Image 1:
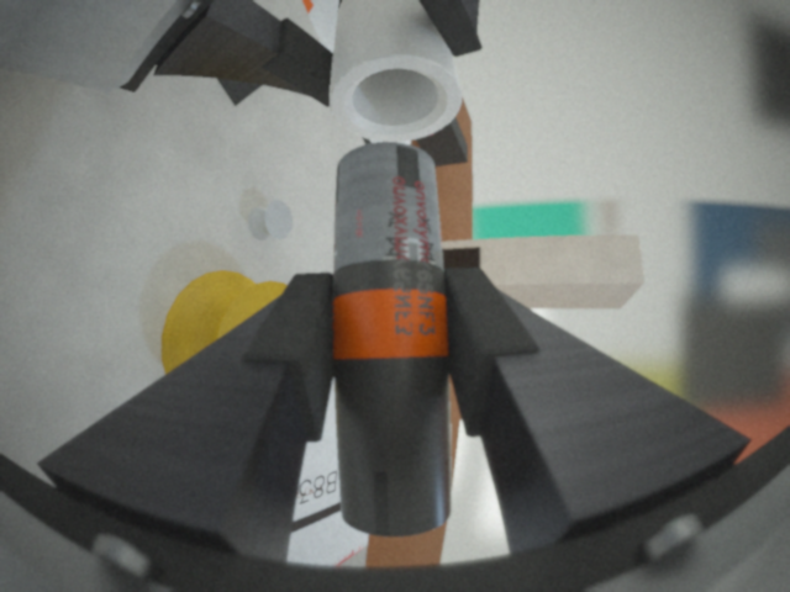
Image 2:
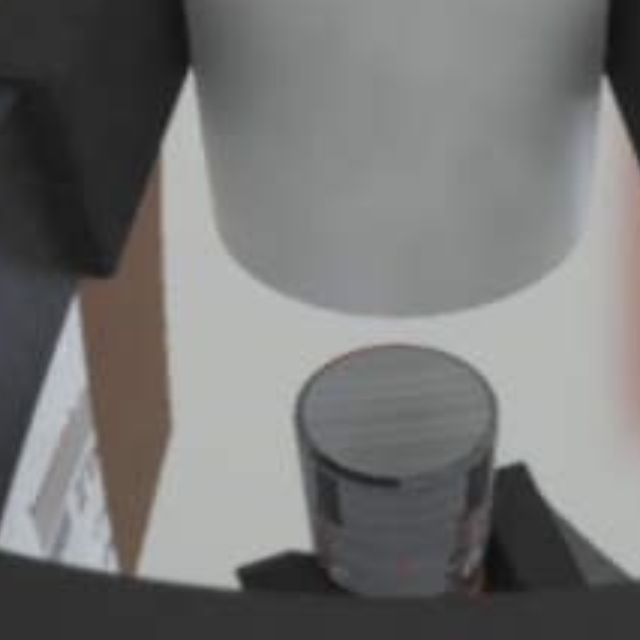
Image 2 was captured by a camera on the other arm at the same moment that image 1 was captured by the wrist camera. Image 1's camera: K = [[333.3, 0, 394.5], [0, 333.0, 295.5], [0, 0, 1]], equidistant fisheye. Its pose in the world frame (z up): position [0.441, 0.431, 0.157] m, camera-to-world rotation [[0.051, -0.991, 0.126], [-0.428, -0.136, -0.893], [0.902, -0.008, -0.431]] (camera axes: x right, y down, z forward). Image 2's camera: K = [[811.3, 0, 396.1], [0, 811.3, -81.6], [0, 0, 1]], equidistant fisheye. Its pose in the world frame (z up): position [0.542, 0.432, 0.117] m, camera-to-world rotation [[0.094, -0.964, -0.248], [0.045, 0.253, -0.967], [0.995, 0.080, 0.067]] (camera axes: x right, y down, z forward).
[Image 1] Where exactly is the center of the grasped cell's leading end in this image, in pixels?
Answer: (385, 169)
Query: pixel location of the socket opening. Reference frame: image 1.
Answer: (396, 104)
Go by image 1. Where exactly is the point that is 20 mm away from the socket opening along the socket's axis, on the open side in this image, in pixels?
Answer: (400, 166)
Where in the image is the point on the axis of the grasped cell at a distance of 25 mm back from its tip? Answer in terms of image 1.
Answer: (388, 281)
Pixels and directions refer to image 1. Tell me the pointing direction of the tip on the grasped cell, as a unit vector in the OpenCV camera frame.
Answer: [-0.03, -0.98, 0.20]
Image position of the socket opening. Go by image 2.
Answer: (401, 195)
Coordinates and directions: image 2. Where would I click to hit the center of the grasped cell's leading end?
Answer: (396, 408)
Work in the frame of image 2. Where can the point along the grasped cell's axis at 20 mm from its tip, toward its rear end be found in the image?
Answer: (398, 514)
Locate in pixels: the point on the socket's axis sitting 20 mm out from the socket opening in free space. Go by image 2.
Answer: (405, 347)
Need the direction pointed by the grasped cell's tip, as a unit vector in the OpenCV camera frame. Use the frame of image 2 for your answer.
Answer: [-0.01, -0.97, -0.23]
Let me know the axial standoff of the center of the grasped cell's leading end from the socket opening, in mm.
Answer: 23.5
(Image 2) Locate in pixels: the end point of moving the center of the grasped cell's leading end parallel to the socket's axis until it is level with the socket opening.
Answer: (390, 232)
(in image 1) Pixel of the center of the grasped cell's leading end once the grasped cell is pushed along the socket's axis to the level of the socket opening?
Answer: (381, 93)
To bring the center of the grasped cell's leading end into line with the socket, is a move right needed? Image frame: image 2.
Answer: Yes
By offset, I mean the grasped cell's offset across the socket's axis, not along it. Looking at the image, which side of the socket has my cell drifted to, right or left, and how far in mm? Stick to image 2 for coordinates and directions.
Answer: Left, 1.1 mm
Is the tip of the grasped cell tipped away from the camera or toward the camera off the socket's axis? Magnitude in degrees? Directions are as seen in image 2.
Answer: 2 deg away
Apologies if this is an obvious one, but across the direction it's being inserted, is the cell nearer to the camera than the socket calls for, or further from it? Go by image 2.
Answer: nearer
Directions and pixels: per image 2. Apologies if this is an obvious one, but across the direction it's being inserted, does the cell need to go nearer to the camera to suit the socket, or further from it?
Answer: further
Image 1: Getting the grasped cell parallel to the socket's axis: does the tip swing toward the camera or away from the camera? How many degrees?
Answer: 1 deg toward
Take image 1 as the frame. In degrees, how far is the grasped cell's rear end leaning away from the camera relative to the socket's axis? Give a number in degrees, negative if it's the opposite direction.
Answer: -1
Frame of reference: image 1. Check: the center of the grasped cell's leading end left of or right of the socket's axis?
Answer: Left
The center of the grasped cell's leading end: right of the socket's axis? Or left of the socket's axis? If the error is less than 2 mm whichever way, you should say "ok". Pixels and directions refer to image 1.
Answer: Left
